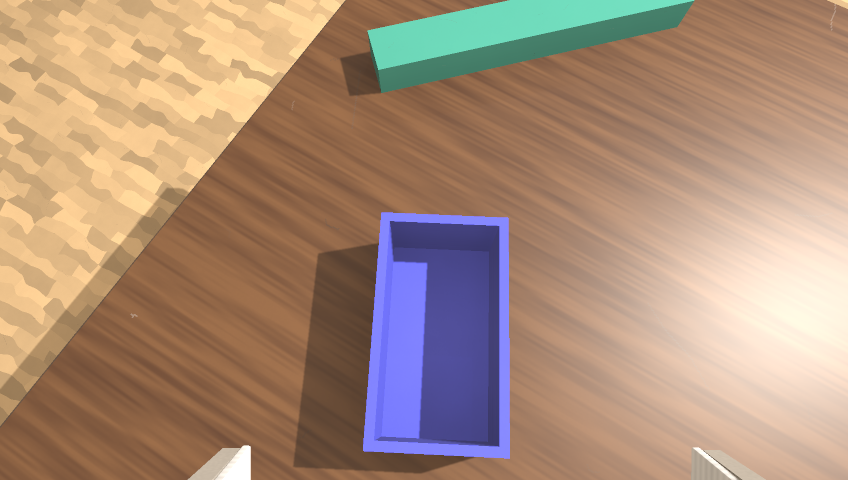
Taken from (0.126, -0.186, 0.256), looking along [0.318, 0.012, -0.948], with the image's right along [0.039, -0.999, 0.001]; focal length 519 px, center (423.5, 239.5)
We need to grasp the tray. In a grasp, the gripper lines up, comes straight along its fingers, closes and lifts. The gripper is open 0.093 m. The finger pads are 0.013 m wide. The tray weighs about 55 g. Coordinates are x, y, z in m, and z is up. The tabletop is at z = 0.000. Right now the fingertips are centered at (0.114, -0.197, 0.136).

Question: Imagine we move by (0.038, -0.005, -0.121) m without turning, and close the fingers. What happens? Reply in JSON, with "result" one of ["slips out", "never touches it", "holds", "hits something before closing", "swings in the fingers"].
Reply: {"result": "holds"}
